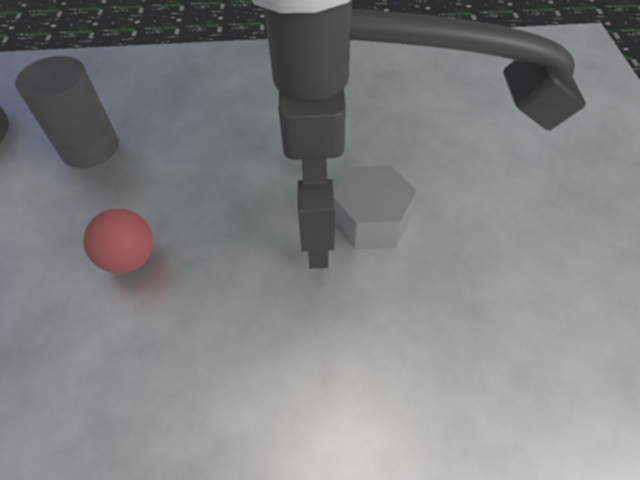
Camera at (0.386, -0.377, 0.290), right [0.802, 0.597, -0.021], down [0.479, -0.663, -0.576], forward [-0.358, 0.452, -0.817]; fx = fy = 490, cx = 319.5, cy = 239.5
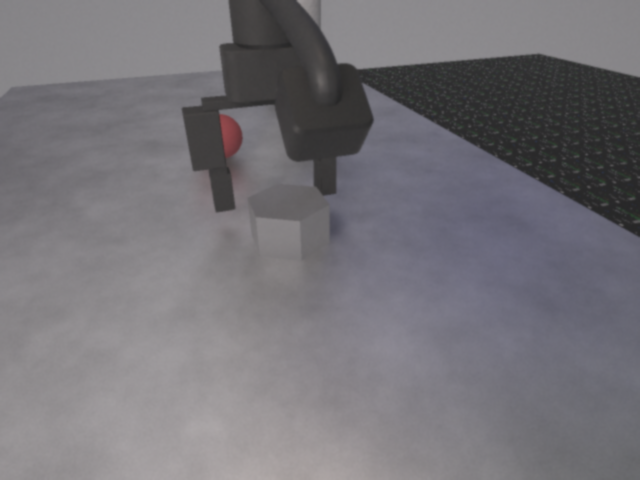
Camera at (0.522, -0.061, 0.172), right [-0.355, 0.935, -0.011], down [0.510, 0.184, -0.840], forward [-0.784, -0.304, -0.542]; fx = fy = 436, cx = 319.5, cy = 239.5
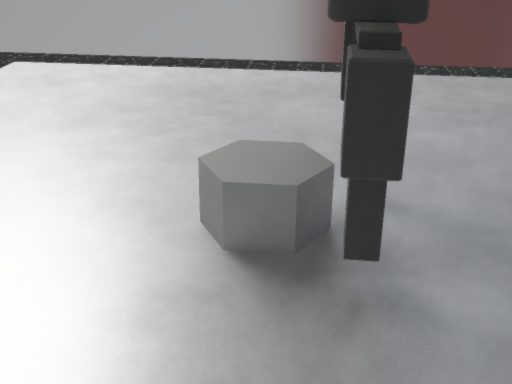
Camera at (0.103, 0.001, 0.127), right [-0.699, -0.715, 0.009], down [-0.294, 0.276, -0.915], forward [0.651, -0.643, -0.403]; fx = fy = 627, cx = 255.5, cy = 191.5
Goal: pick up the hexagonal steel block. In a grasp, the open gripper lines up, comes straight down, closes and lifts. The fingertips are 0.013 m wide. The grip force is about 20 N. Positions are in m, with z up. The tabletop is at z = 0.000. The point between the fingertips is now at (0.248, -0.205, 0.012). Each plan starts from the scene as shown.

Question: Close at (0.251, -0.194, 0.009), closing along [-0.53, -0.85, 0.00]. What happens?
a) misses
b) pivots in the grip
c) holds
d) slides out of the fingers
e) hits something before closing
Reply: e

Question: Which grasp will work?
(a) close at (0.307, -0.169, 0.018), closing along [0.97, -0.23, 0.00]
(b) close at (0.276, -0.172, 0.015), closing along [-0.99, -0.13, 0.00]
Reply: (b)

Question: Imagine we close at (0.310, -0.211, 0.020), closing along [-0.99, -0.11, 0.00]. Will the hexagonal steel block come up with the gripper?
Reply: No.

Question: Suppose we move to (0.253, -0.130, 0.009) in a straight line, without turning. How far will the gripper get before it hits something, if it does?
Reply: About 0.022 m

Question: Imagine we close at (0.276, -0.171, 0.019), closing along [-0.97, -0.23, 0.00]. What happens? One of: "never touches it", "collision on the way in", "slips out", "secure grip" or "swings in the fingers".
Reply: secure grip

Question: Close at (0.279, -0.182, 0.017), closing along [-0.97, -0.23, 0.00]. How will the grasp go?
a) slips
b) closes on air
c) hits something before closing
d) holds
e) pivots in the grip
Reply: d
